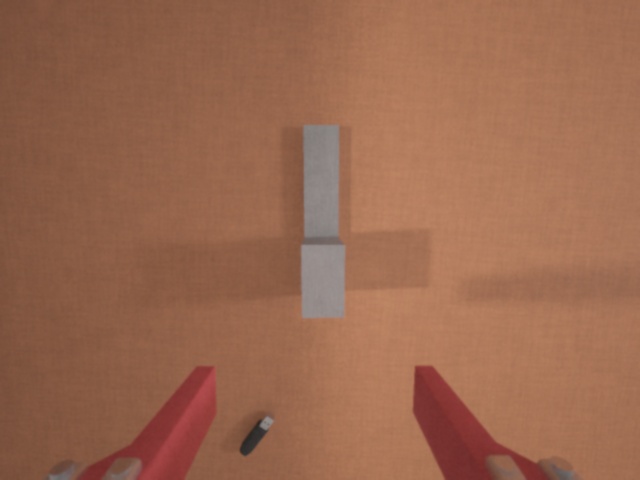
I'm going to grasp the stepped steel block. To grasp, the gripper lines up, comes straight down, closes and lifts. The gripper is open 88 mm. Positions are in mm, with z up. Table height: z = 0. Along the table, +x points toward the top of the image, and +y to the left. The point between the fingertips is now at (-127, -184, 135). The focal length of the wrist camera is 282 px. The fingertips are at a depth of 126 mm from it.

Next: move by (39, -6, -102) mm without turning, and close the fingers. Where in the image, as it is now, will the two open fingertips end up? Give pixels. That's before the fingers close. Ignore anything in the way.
(266, 262) and (377, 262)

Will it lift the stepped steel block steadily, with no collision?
Yes.

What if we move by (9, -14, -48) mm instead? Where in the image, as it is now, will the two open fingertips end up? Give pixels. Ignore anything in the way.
(265, 325) and (409, 325)

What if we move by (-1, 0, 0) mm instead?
(216, 393) and (413, 392)
